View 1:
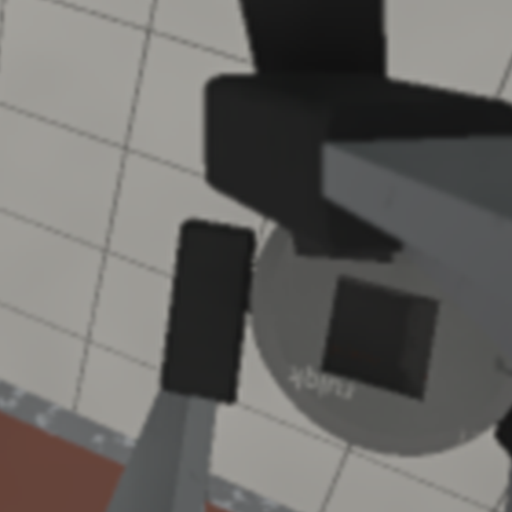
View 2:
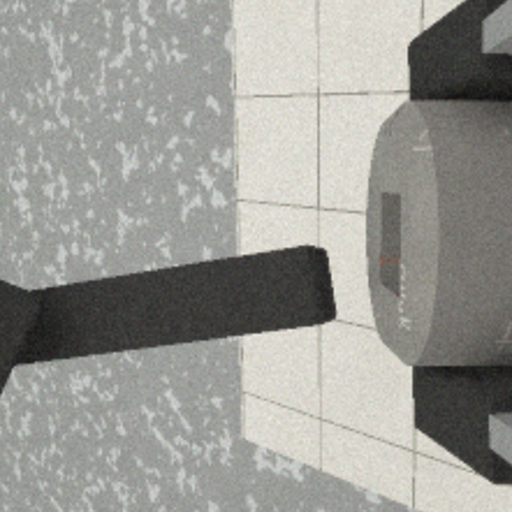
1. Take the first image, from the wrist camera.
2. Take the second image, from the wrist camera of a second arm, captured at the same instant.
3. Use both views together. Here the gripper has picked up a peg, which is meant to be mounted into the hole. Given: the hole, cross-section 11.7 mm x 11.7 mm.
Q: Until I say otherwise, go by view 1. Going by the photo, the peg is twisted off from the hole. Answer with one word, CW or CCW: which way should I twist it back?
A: CW

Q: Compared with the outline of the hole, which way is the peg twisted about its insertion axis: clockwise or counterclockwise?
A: It's twisted counterclockwise.

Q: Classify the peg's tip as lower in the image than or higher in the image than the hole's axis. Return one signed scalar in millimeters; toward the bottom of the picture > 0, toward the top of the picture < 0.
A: -13.2

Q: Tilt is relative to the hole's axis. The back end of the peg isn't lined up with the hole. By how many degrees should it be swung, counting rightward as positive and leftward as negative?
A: +6°

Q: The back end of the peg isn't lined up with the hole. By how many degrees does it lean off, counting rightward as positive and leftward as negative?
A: -6°

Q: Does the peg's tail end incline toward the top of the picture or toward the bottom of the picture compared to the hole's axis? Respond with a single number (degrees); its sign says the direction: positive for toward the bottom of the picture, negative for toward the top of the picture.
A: -18
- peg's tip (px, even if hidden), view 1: (344, 218)
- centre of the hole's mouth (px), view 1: (379, 335)
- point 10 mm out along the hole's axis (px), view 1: (391, 338)
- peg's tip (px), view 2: (326, 283)
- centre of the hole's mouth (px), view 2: (389, 241)
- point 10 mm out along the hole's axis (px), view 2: (306, 241)
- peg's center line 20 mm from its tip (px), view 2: (191, 303)
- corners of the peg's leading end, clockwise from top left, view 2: (314, 249), (327, 251), (337, 315), (324, 318)
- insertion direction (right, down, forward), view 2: [1.00, 0.00, 0.02]
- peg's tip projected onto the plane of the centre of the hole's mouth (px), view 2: (371, 283)
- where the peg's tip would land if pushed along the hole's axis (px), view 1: (339, 222)
